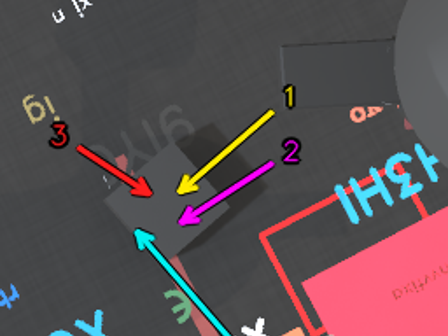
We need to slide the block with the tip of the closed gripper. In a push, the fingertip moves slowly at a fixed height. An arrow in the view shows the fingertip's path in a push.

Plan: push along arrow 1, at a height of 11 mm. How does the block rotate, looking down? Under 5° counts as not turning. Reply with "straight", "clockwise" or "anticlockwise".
straight
